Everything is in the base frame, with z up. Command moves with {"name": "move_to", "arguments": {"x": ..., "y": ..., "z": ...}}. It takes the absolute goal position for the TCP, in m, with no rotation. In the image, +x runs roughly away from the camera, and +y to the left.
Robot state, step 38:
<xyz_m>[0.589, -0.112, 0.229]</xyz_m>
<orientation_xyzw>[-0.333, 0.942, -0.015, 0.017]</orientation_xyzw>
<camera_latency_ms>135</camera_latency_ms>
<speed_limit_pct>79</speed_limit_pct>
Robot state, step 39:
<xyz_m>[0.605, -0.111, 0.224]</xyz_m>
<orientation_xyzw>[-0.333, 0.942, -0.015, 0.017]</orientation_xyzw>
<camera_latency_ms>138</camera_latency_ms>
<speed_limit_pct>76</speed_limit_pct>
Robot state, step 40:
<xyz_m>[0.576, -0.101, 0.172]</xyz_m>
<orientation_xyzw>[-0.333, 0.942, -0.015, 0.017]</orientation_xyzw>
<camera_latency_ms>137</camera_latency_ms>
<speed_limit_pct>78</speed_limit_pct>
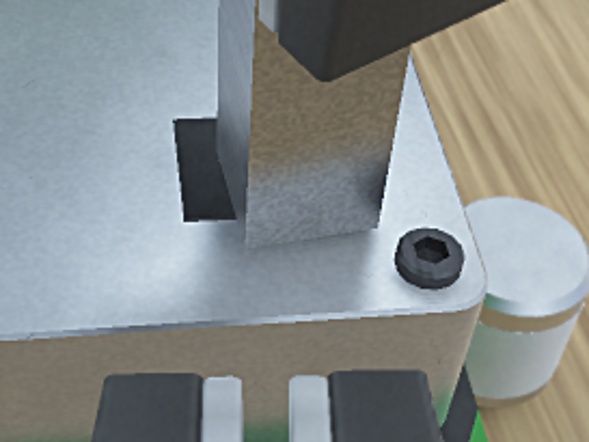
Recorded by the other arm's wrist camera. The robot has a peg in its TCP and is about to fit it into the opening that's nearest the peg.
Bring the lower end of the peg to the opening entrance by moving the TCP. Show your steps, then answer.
Now at [0.576, -0.101, 0.172]
Move by [0.003, 0.005, -0.001]
x: 0.576 + 0.003 = 0.579
y: -0.101 + 0.005 = -0.096
z: 0.172 - 0.001 = 0.171
=> {"name": "move_to", "arguments": {"x": 0.579, "y": -0.096, "z": 0.171}}
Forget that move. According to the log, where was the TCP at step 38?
[0.589, -0.112, 0.229]
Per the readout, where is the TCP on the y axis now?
-0.101 m
